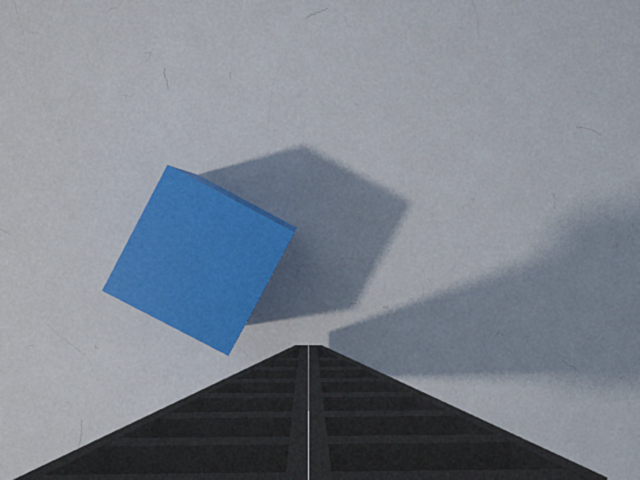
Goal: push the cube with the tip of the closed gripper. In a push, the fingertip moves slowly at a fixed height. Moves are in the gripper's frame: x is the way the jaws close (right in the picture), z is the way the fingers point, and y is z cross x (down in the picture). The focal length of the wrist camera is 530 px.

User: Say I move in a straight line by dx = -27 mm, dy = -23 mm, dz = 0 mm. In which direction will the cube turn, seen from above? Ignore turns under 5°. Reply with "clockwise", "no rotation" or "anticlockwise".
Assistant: clockwise

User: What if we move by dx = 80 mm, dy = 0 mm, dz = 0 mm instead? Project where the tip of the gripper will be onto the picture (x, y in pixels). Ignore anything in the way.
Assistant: [563, 366]

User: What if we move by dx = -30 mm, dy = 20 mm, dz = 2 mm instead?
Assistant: [211, 431]

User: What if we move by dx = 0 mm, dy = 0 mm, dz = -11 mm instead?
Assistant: [308, 379]
